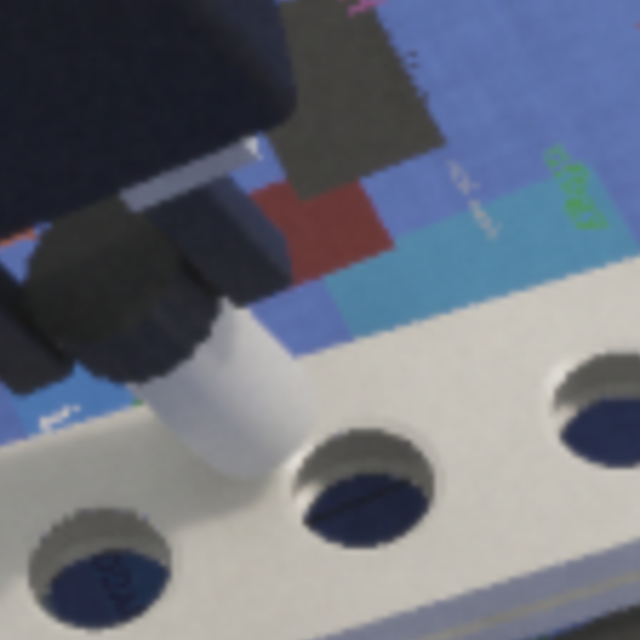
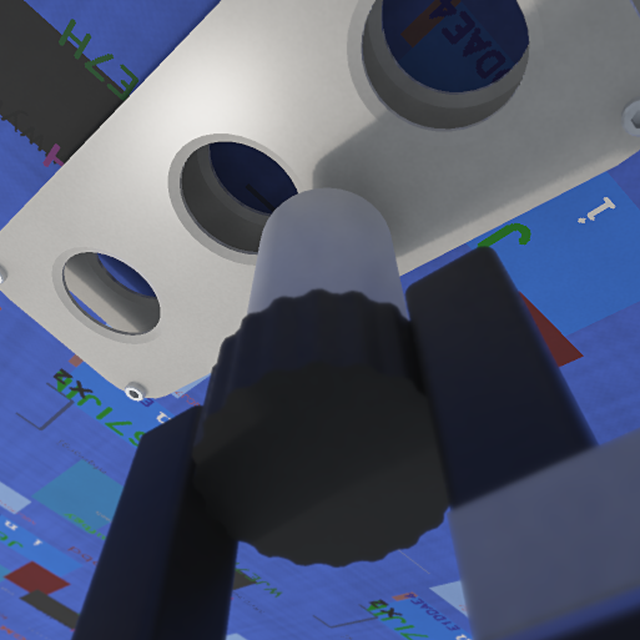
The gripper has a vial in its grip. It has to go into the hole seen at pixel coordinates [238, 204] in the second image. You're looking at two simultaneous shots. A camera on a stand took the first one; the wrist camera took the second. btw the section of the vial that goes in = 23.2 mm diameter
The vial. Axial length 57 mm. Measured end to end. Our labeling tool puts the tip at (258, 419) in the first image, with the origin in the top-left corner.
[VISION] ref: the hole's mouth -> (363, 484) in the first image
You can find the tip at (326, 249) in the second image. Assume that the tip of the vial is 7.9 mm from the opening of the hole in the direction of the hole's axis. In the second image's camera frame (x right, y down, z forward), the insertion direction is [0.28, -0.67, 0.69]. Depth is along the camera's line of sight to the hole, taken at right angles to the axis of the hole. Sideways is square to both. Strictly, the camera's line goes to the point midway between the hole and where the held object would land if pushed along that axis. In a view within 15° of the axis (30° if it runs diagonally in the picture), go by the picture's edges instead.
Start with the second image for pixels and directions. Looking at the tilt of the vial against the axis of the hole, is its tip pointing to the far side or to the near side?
Far side
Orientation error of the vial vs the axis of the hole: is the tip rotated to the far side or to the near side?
Far side
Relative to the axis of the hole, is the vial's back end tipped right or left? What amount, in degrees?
9° right
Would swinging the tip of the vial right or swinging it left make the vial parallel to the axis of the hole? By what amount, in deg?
9° right
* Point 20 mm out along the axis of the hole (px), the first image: (353, 421)
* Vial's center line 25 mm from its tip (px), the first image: (193, 354)
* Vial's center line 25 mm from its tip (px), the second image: (327, 321)
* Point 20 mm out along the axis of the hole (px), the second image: (195, 267)
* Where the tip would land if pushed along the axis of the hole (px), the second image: (337, 224)
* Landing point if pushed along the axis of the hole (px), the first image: (263, 444)
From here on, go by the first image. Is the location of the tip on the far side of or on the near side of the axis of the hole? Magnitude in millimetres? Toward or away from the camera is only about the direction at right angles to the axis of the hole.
11.6 mm to the far side
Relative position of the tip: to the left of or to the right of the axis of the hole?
Left
